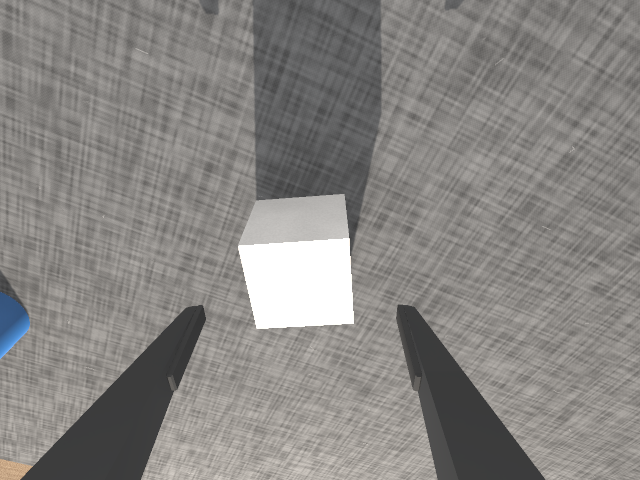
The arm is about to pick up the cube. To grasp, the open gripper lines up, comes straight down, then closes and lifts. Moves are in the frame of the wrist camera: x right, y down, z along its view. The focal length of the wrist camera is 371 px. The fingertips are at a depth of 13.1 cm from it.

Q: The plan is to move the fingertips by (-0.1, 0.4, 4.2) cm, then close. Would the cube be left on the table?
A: Yes
